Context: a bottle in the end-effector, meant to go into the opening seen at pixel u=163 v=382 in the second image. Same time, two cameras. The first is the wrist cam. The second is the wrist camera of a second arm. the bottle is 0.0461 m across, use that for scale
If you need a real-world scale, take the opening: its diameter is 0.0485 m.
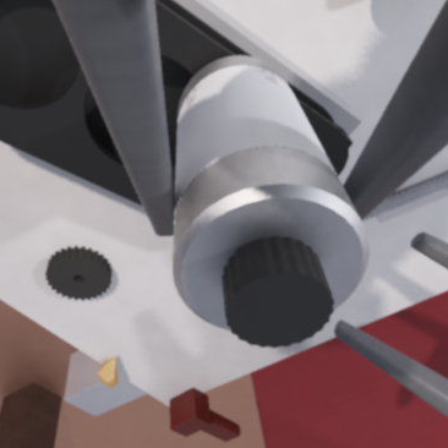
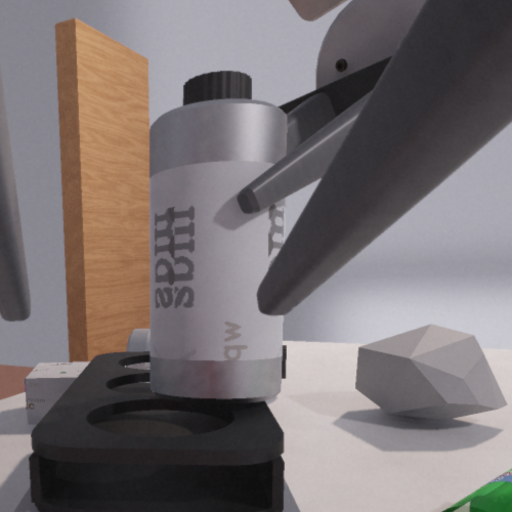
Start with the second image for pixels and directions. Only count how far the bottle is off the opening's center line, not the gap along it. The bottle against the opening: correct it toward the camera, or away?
away
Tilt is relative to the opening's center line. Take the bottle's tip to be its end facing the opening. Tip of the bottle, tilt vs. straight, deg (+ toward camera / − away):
5°
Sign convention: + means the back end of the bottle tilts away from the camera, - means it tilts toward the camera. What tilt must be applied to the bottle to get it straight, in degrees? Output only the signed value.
-5
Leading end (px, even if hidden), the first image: (235, 116)
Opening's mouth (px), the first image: (146, 117)
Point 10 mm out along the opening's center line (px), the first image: (146, 128)
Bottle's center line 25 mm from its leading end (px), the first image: (241, 143)
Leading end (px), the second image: (214, 394)
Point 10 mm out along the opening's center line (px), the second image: (162, 359)
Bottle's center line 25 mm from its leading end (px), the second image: (214, 325)
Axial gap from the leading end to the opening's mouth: 1.8 mm
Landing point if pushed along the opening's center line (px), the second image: (214, 399)
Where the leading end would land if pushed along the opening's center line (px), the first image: (234, 114)
